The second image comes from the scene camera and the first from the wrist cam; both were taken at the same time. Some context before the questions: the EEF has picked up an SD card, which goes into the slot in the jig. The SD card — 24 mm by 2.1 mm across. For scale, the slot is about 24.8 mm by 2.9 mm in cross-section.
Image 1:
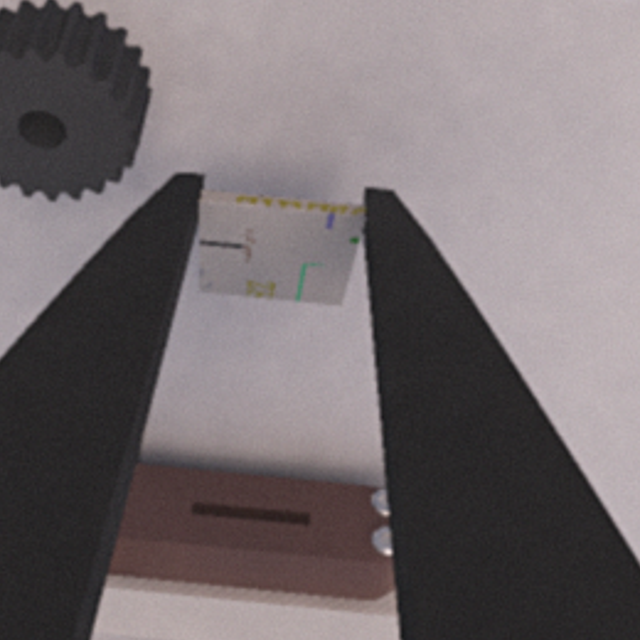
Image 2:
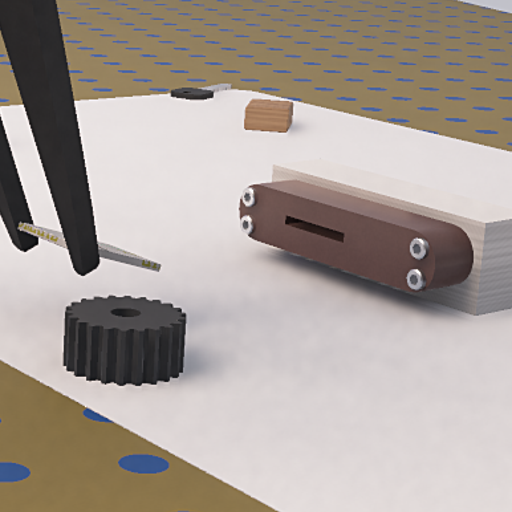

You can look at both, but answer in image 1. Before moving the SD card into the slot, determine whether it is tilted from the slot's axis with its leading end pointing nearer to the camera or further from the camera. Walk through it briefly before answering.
Leading end at (271, 293)
30 mm back along its center line: (282, 209)
If it were straight, that would be at (281, 159)
The difference has a component of 41.9 px nearer to the camera
At about 4.51 px/mm, that's 41.9 / 4.51 = 9.3 mm
Its tail end leans asin(9.3 / 30) = 18° that way, so its leading end points further from the camera
So: Further

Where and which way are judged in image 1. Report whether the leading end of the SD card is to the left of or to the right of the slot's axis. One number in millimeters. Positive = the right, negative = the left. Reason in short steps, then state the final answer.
Leading end at (271, 293), slot at (251, 513)
Gap along the axis ≈ 67.3 mm
Pushed straight in, it lands at (254, 510)
Its miss has a component of 2.8 px to the right
Scale that way ≈ 4.79 px/mm
Offset = 2.8 / 4.79 = 0.6 mm
So: 0.6

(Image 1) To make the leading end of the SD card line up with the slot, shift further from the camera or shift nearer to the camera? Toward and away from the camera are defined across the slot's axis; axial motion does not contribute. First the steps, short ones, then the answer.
Image 1: leading end at (271, 293), slot at (251, 513)
Image 2: leading end at (134, 258), slot at (314, 228)
Let g be the gap along the axis, d the offset away from image 1's camera, and s the offset to the right in image 1
s ≈ 0.6 mm
In image 1 it looks 35.7 mm out along the axis: 0.52 g + 0.85 d = 35.7
In image 2 it looks 49.4 mm out along the axis: 0.73 g + 0.22 d + 0.65 s = 49.4
Solving: g = 66.8 mm, d = 1.1 mm
So: Nearer
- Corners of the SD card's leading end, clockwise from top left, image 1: (201, 281), (342, 295), (341, 306), (199, 292)
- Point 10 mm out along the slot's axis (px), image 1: (253, 486)
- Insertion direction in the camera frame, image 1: [-0.03, 0.75, 0.66]
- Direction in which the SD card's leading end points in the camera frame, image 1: [-0.02, 0.50, 0.86]
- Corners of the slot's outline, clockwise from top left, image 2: (285, 215), (344, 233), (343, 242), (285, 224)
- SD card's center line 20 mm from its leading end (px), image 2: (78, 243)
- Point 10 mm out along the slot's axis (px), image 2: (289, 232)
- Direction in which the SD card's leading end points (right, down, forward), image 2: [0.78, 0.19, 0.60]
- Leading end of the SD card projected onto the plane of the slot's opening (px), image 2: (312, 230)

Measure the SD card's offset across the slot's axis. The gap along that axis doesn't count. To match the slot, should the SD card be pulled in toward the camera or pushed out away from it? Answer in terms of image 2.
Pulled in
